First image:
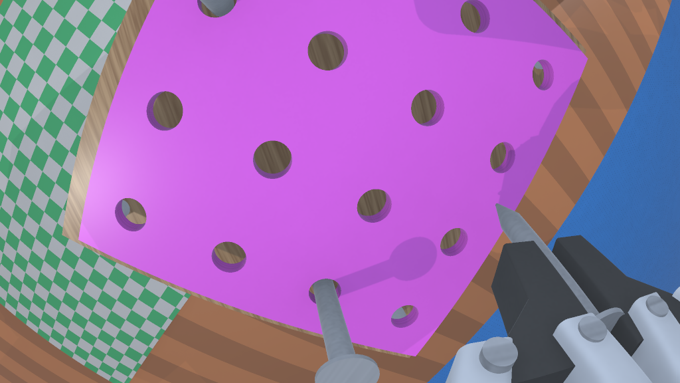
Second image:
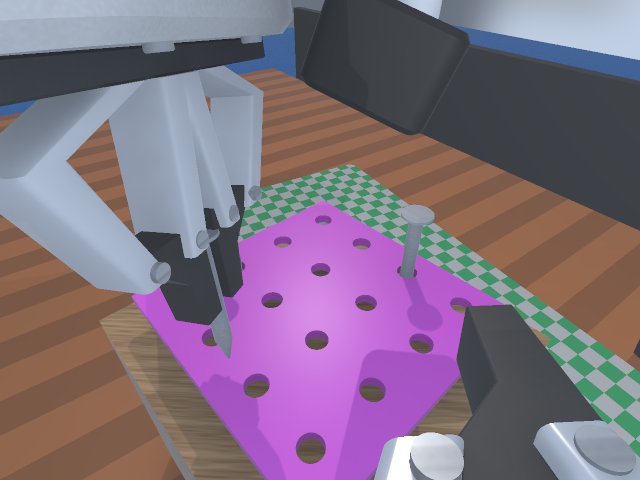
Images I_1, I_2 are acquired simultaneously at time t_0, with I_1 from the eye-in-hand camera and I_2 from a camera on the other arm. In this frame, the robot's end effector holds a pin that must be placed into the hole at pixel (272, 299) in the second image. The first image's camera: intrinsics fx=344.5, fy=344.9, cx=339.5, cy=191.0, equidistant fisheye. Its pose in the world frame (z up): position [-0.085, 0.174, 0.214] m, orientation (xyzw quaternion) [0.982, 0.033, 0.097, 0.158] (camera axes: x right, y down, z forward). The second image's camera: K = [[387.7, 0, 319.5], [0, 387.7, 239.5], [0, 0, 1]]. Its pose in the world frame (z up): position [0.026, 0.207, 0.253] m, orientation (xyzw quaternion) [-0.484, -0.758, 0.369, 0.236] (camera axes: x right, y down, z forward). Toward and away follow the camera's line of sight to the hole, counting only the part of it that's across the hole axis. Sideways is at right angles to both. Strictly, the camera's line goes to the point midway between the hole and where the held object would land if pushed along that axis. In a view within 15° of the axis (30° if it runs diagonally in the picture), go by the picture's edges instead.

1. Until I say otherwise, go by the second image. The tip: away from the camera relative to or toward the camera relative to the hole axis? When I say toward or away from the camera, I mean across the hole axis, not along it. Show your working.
The second image: tip at (229, 357), hole at (272, 299)
The first image: tip at (496, 204), hole at (374, 206)
Let g be the gap along the axis, d the offset away from the second image's camera, and s the offset to the right in the second image
s ≈ -17.8 mm
In the second image it looks -16.5 mm out along the axis: 0.69 g + 0.72 d + 0.06 s = -16.5
In the first image it looks 25.0 mm across the axis (right is positive): -1.0 d + 0.04 s = 25.0
Solving: g = 4.5 mm, d = -25.7 mm
Answer: toward
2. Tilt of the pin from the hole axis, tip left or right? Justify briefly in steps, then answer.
Tip at (229, 357)
10 mm back along its center line: (222, 333)
If it were straight, that would be at (224, 338)
The difference has a component of 1.4 px left
At about 3.37 px/mm, that's 1.4 / 3.37 = 0.4 mm
Its tail end leans asin(0.4 / 10) = 2° that way, so its tip points right
Answer: right
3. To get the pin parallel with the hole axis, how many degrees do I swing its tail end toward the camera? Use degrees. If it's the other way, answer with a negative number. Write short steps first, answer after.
Tip at (229, 357)
10 mm back along its center line: (222, 333)
If it were straight, that would be at (224, 338)
The difference has a component of 5.0 px away from the camera
At about 2.56 px/mm, that's 5.0 / 2.56 = 2.0 mm
Its tail end leans asin(2.0 / 10) = 12° that way, so its tip points toward the camera
Answer: +12
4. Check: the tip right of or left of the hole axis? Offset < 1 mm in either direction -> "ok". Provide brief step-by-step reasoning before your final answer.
Tip at (229, 357), hole at (272, 299)
Gap along the axis ≈ 4.6 mm
Pushed straight in, it lands at (231, 366)
Its miss has a component of 50.8 px left
Scale that way ≈ 2.85 px/mm
Offset = 50.8 / 2.85 = 17.8 mm
Answer: left
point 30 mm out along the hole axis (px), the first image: (425, 273)
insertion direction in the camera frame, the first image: [-0.18, -0.32, 0.93]
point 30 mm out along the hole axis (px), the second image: (265, 239)
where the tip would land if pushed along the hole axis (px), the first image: (487, 198)
